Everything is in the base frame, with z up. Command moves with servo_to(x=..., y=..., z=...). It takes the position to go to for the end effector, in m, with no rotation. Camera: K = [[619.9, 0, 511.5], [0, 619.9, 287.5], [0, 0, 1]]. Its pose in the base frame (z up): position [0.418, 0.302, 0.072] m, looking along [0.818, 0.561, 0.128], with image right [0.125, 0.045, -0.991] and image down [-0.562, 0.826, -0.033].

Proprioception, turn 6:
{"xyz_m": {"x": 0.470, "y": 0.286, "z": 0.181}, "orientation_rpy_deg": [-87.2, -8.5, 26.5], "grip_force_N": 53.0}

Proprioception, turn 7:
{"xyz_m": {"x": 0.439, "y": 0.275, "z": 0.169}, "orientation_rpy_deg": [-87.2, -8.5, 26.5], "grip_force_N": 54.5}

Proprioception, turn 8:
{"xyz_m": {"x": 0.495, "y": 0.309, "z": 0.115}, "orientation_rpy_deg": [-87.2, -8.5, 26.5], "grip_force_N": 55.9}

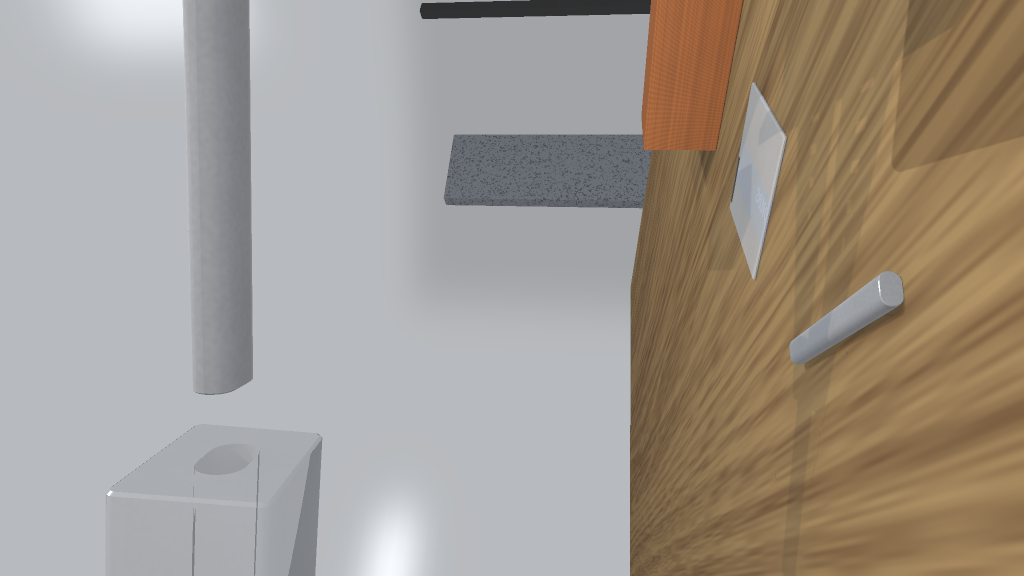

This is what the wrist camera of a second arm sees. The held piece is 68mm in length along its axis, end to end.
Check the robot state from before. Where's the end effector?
{"x": 0.495, "y": 0.309, "z": 0.115}
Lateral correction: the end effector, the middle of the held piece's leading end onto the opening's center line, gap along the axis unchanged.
servo_to(x=0.497, y=0.310, z=0.115)
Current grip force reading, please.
55.9 N
